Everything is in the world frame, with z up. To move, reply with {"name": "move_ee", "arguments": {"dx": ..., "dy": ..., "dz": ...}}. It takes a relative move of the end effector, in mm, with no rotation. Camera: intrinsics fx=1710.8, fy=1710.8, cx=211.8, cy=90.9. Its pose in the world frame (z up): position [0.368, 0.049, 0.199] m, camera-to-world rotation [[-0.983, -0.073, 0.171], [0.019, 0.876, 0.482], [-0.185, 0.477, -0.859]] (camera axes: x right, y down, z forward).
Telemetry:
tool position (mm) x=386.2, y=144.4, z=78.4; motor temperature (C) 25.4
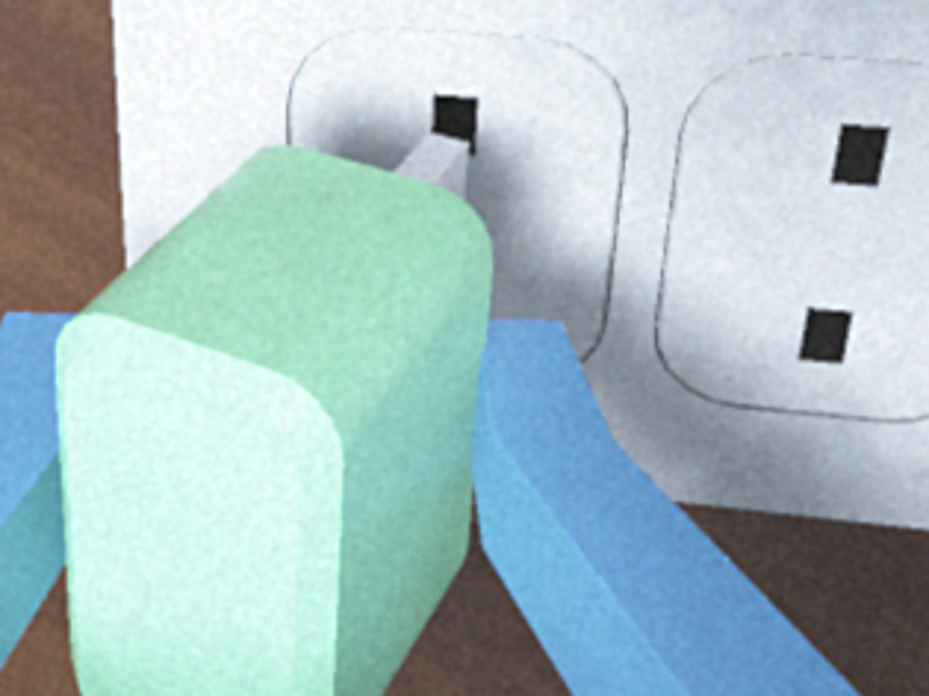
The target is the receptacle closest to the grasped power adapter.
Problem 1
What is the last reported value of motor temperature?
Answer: 25.4 C

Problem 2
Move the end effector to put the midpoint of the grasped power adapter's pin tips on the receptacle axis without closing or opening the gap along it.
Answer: {"name": "move_ee", "arguments": {"dx": -0.1, "dy": 1.7, "dz": 0.0}}

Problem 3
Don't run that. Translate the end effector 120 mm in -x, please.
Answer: {"name": "move_ee", "arguments": {"dx": -120.0, "dy": 0.0, "dz": 0.0}}
